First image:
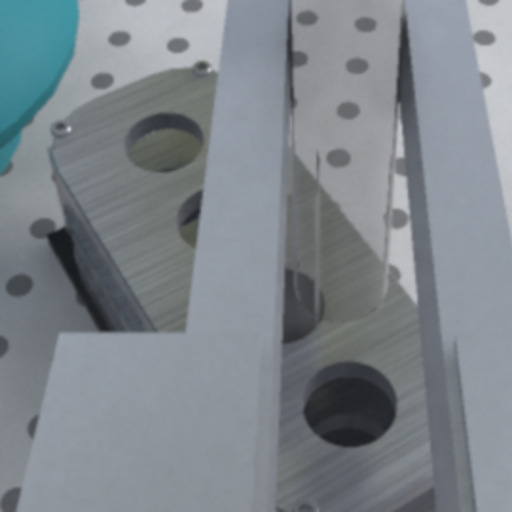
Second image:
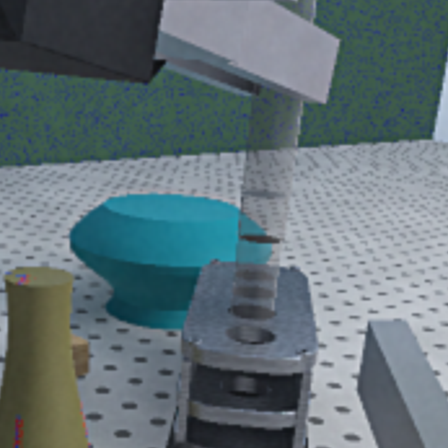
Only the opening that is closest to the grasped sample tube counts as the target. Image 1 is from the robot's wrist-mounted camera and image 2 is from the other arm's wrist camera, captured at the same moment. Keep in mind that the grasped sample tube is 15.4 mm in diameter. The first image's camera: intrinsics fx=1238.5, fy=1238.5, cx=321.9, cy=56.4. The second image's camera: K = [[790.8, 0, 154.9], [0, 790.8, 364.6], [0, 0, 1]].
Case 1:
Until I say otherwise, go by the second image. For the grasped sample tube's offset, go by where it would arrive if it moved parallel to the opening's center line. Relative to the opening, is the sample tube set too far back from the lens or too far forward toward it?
Too far back from the lens, 4 mm.
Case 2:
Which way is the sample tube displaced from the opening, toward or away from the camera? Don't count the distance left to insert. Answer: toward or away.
away
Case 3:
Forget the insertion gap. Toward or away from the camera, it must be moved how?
Toward the camera
